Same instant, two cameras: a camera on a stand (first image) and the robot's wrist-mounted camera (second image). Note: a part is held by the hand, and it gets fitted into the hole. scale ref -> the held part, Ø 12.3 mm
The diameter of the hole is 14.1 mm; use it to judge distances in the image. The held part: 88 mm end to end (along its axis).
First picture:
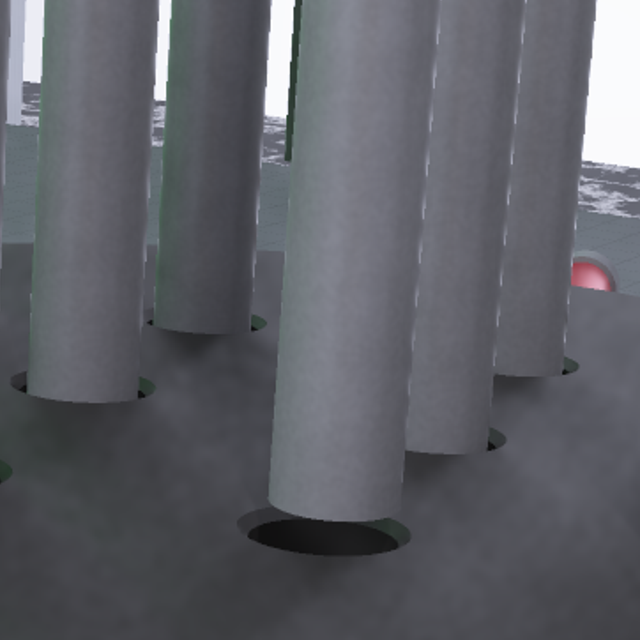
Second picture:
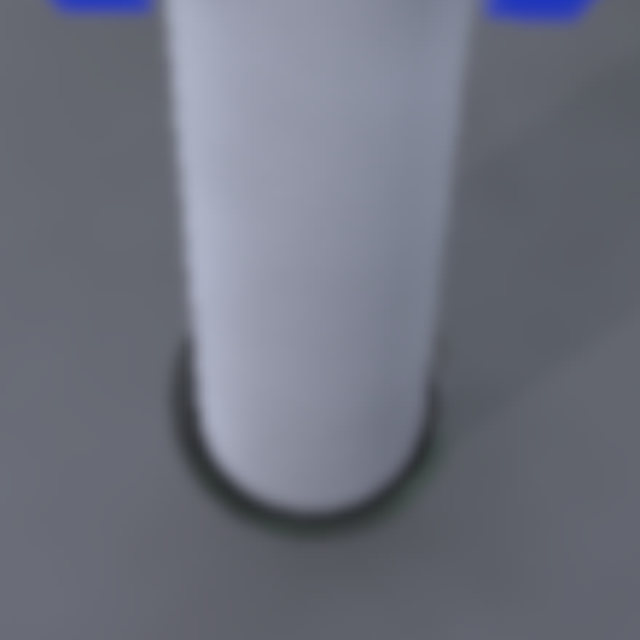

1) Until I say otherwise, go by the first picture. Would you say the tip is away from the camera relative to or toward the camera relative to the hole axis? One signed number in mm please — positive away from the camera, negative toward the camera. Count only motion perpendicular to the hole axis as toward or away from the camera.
-0.5
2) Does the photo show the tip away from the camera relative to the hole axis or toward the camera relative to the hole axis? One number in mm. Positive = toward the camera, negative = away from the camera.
0.5
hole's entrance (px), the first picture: (324, 529)
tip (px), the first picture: (334, 502)
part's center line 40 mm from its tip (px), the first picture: (366, 69)
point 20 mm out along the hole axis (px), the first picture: (339, 319)
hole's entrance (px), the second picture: (314, 399)
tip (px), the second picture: (312, 401)
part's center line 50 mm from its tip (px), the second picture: (317, 95)
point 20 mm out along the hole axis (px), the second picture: (316, 294)
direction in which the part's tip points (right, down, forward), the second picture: [-0.03, 0.34, 0.94]
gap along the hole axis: 2.8 mm
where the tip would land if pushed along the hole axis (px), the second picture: (312, 414)
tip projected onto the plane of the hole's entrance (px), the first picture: (332, 531)
